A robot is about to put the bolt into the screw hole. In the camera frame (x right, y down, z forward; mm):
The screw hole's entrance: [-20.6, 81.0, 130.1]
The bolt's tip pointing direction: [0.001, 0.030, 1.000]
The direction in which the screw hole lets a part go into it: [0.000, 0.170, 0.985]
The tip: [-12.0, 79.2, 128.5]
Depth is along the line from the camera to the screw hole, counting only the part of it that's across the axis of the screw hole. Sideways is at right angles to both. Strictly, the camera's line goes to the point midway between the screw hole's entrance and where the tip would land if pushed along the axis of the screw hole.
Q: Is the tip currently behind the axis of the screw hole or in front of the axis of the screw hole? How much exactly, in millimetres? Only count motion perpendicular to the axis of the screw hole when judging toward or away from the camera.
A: in front, 3.8 mm
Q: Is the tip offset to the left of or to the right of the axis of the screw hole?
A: right
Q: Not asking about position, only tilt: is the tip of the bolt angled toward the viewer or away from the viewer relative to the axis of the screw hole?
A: toward
